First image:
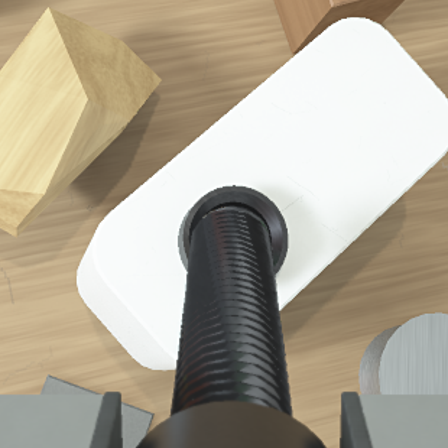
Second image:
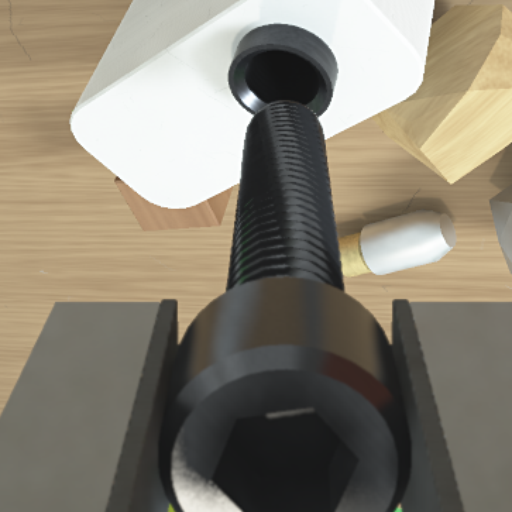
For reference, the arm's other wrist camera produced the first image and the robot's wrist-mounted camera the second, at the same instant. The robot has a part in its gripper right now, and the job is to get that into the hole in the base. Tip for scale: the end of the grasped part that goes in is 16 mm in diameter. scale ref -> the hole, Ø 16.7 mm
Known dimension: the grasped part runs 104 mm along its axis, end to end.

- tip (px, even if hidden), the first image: (231, 243)
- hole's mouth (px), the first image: (236, 238)
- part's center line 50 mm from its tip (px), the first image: (231, 354)
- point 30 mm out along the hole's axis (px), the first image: (269, 216)
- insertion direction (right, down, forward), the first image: [-0.20, 0.20, 0.96]
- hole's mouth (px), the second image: (279, 86)
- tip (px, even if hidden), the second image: (284, 136)
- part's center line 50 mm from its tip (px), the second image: (284, 239)
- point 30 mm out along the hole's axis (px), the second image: (247, 186)
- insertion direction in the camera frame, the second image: [0.20, -0.65, 0.73]
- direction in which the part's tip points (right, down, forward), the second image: [0.00, -0.26, 0.97]
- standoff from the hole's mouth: 18.7 mm
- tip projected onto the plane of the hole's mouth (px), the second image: (302, 76)
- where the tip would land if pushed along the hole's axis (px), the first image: (213, 255)
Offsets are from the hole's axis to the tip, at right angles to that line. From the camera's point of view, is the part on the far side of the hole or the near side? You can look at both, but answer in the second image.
The near side
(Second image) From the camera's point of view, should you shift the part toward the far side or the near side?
The far side
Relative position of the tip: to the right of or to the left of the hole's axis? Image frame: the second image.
right
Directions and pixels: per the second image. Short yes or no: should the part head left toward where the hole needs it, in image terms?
Yes
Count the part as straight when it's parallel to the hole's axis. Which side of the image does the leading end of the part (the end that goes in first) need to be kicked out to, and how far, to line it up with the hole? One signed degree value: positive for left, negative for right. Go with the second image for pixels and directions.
-5°
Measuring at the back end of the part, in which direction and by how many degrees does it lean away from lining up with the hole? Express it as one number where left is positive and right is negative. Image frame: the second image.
-5°
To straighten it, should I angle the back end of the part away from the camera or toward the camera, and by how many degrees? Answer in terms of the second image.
Away from the camera, 29 degrees
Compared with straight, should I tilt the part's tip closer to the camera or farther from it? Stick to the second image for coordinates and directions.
Closer to the camera.
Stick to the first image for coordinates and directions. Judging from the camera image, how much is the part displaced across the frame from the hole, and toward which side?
5.0 mm toward the left
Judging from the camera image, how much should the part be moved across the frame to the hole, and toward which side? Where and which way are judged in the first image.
5.0 mm toward the right
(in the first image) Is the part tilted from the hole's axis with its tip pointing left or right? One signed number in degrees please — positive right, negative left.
10
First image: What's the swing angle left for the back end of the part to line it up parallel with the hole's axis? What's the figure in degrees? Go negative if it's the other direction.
-10
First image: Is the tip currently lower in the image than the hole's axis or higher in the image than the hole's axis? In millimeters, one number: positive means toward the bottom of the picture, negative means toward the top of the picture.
3.8
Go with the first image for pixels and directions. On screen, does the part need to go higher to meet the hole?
Yes
